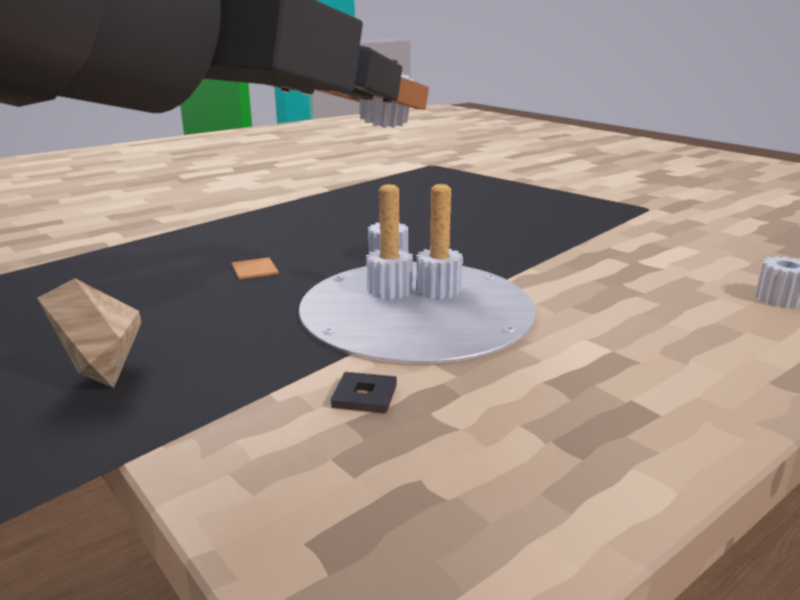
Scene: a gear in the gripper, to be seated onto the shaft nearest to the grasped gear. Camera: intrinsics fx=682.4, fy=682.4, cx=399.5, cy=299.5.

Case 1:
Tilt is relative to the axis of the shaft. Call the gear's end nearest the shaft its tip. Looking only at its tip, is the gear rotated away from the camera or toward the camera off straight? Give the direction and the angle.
Away from the camera, 14°

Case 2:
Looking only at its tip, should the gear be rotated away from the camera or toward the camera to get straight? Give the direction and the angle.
Toward the camera, 14°

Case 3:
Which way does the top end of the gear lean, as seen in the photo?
Right

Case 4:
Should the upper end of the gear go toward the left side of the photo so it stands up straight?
Yes

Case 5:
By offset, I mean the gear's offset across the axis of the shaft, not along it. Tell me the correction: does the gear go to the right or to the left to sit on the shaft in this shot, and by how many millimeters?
To the right, 2.9 millimeters
